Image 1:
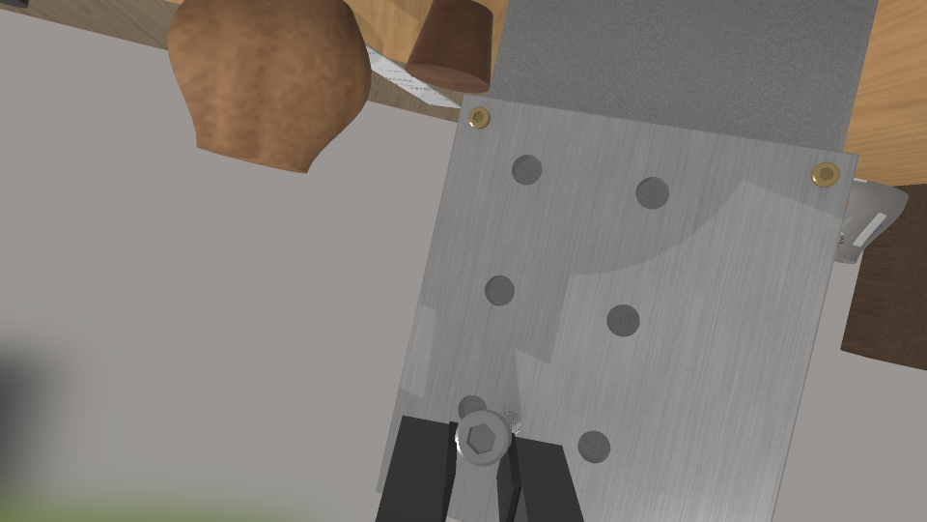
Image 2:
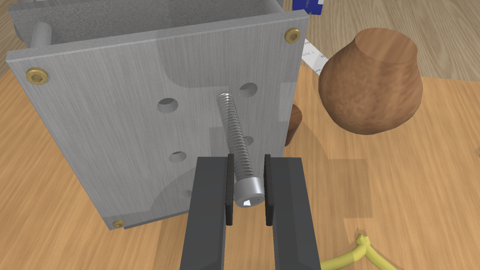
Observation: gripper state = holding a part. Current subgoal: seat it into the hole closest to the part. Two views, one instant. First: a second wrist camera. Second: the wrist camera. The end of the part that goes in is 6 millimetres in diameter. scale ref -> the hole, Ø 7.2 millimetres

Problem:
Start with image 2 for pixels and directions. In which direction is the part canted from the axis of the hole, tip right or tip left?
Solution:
right

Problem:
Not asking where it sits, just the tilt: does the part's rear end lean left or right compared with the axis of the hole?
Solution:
left

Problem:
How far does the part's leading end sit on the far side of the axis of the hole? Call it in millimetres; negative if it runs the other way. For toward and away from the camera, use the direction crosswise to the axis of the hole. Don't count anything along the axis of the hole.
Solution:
-3.0

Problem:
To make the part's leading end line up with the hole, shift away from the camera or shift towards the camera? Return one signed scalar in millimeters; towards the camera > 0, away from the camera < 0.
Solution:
-3.0

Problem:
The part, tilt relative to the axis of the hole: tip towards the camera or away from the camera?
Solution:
towards

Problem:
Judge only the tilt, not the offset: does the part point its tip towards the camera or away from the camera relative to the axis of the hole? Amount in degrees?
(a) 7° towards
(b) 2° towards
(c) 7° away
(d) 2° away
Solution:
a

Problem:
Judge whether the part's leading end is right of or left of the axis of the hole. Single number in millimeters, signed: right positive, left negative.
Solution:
-8.8
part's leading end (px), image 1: (508, 423)
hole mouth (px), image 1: (472, 410)
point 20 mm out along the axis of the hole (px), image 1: (446, 427)
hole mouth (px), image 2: (248, 90)
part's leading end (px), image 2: (224, 97)
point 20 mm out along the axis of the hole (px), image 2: (267, 130)
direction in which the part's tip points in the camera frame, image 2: [-0.23, -0.83, 0.51]
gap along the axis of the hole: 1.5 mm
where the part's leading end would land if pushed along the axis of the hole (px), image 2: (223, 95)
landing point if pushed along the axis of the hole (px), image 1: (509, 422)

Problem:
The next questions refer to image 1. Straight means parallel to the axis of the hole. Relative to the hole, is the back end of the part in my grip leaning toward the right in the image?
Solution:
Yes

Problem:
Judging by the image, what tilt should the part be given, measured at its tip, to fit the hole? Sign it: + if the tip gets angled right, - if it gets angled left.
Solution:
6°
